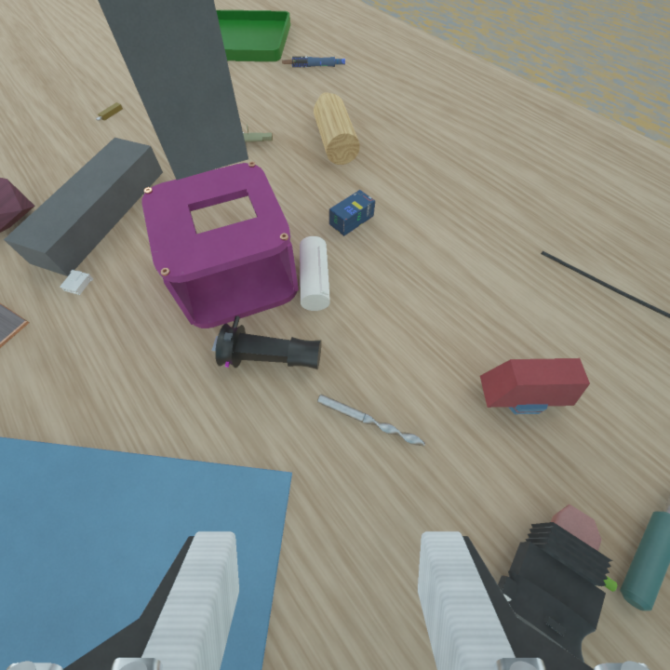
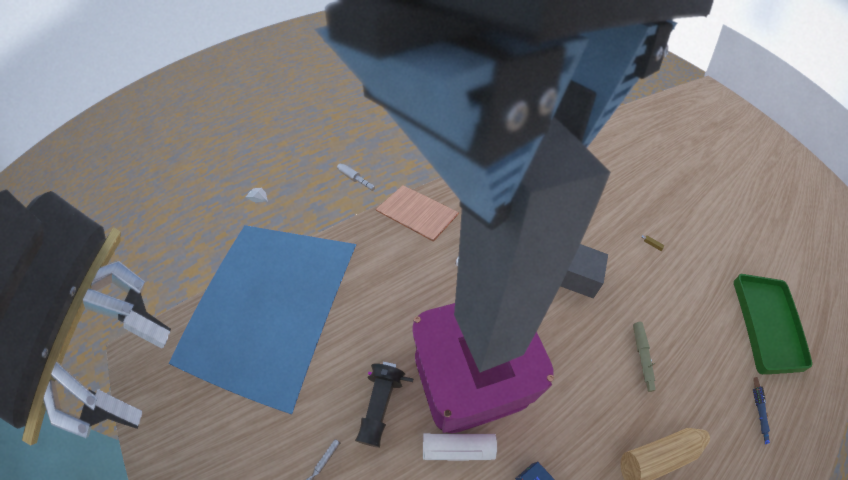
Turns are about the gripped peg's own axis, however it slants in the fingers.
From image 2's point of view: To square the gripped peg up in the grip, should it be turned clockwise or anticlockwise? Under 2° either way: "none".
anticlockwise

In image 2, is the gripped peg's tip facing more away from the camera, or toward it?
away
